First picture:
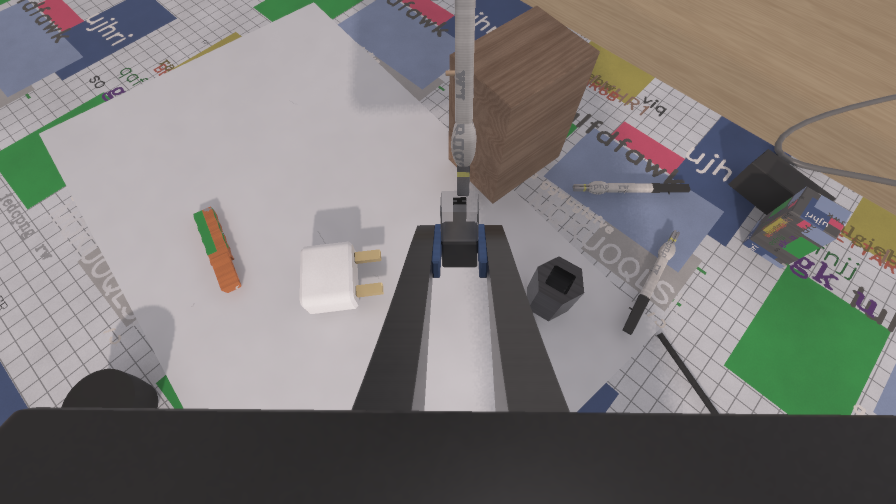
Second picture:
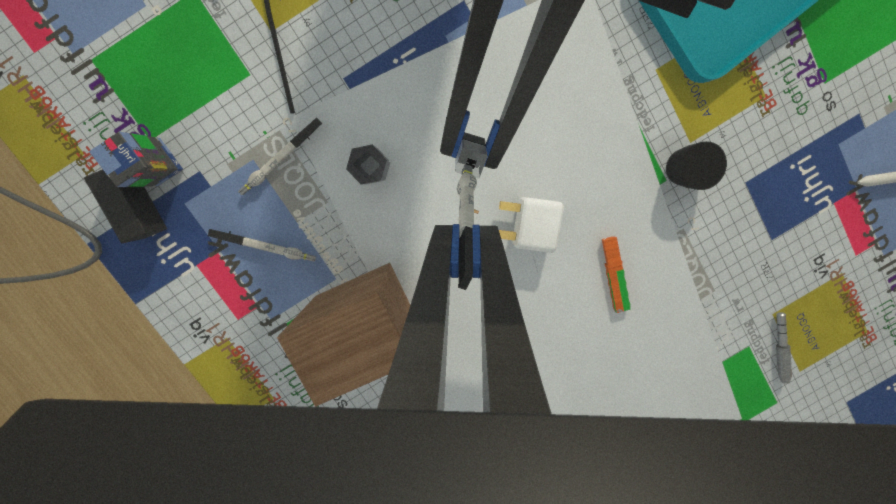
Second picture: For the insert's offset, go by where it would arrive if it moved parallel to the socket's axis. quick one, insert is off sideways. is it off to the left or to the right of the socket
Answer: to the left
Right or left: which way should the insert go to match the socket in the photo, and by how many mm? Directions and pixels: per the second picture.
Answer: Right, 2 mm
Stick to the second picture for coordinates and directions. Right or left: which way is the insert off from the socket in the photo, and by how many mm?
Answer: Left, 2 mm
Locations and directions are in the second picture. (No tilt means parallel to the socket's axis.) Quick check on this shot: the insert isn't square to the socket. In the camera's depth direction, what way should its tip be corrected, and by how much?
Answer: Away from the camera, 2°
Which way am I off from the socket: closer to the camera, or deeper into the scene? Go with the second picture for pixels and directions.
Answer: Deeper into the scene.
